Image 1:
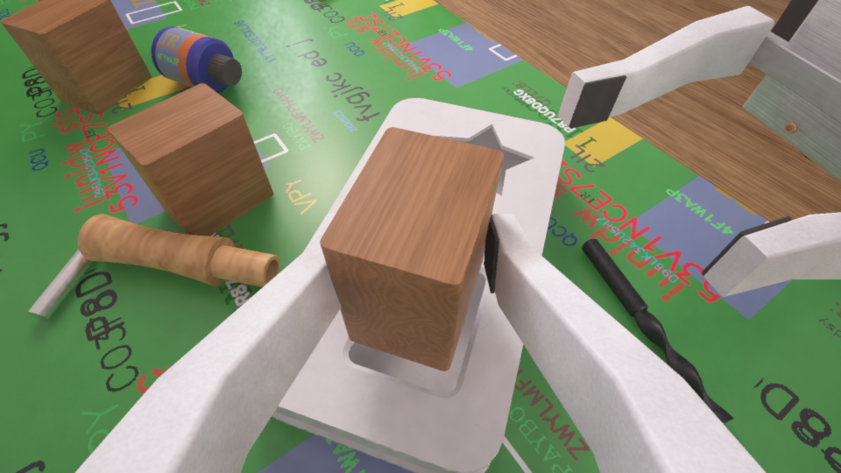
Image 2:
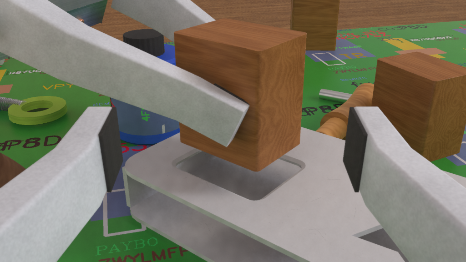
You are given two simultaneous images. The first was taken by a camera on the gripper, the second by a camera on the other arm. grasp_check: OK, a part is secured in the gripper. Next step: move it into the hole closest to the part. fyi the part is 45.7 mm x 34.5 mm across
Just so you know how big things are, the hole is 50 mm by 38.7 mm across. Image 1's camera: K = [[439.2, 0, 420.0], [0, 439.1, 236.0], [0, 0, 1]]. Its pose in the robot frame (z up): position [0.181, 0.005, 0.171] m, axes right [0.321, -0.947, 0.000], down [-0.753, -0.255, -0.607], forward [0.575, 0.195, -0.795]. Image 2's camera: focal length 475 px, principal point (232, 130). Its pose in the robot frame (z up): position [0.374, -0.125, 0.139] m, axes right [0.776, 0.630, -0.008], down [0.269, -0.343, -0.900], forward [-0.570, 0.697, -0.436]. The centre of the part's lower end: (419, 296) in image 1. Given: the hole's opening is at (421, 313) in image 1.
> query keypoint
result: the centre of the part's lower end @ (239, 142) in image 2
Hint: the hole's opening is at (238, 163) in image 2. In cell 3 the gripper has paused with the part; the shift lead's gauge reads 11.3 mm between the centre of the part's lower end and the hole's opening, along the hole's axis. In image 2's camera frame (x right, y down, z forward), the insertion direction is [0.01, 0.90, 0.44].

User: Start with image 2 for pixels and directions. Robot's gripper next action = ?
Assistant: It's lined up and straight, so push it straight in.
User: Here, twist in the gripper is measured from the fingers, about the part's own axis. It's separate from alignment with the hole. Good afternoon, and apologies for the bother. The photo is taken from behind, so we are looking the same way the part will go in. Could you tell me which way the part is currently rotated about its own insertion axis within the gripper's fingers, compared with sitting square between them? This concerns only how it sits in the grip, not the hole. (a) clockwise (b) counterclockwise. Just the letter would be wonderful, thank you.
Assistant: a
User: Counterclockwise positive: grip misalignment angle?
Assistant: -19°
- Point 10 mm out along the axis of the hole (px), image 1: (421, 299)
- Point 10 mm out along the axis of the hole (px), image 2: (238, 145)
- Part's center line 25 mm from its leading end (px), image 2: (239, 91)
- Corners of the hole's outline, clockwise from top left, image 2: (171, 163), (224, 135), (305, 164), (256, 200)
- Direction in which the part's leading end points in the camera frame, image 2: [0.01, 0.90, 0.44]
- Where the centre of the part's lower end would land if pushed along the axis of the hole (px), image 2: (239, 163)
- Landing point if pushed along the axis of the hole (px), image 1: (419, 311)
